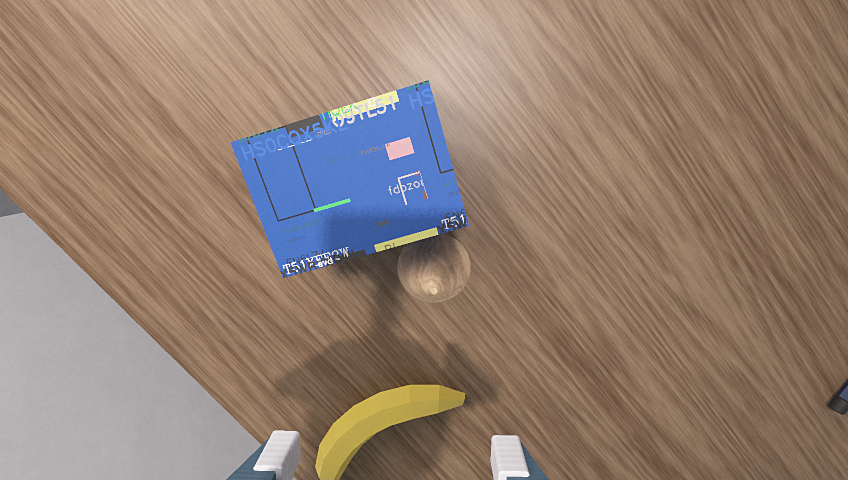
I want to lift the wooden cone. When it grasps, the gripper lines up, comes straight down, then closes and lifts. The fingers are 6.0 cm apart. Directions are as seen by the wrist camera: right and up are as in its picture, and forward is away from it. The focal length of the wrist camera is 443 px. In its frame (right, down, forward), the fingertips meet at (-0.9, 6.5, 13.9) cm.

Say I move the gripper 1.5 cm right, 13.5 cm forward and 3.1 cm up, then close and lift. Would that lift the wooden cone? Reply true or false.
false

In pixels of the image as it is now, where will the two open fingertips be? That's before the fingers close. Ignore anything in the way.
(385, 293) and (482, 294)

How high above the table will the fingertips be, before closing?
5.2 cm
